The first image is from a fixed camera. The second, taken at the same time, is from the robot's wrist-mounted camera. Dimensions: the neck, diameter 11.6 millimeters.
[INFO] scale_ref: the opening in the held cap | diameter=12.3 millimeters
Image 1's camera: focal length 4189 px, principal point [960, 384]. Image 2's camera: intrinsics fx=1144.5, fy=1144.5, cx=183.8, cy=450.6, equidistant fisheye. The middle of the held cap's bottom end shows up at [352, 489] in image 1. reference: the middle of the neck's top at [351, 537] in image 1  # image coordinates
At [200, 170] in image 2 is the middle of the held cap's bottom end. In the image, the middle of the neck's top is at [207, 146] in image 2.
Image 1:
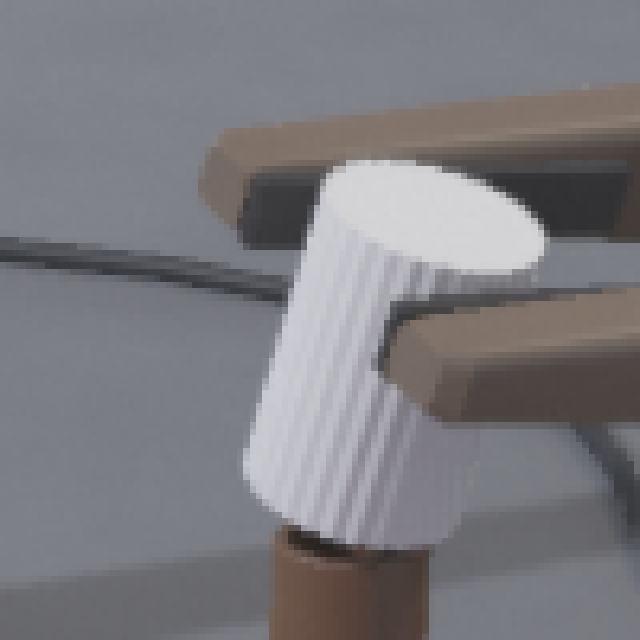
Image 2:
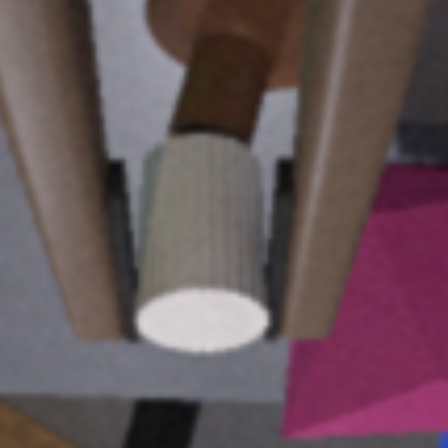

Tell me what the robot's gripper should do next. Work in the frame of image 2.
Tilt the held cap's back end 13 deg left and 8 deg away from the camera, pivoting on its leading end. Then push it straight on.
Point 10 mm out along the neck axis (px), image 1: [356, 408]
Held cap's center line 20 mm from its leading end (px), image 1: [424, 251]
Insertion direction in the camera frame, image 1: [-0.08, 0.95, 0.32]
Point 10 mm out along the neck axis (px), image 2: [189, 210]
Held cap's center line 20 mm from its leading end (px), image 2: [202, 301]
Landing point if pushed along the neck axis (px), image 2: [207, 147]
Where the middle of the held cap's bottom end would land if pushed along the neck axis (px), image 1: [351, 537]
